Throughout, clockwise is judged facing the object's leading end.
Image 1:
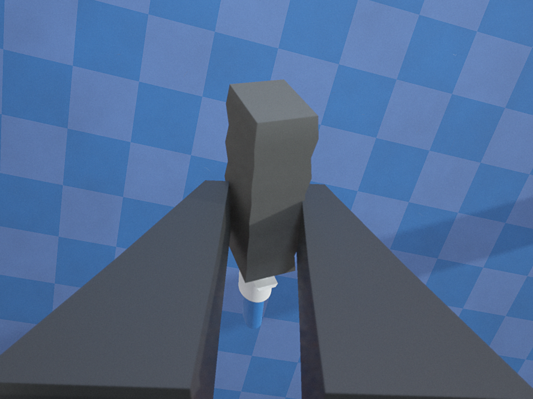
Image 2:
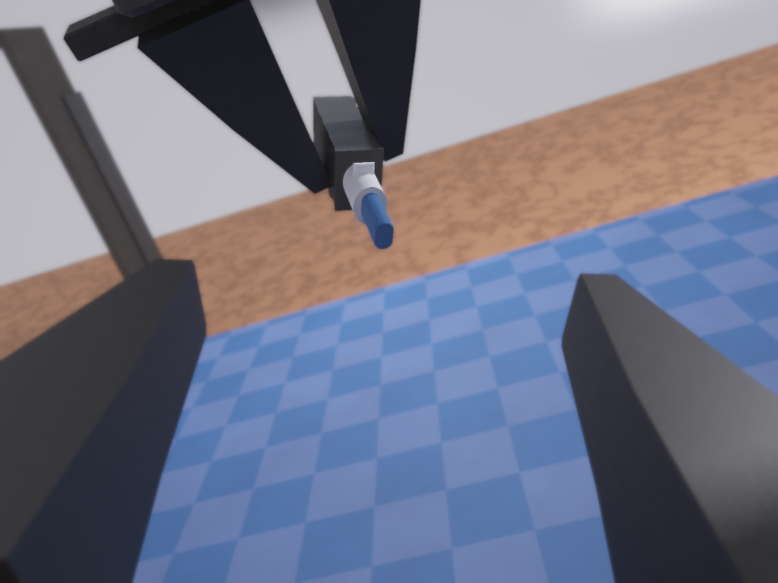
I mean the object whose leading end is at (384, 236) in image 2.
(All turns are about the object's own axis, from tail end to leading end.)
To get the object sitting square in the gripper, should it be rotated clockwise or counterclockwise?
counterclockwise
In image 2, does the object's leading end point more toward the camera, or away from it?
toward
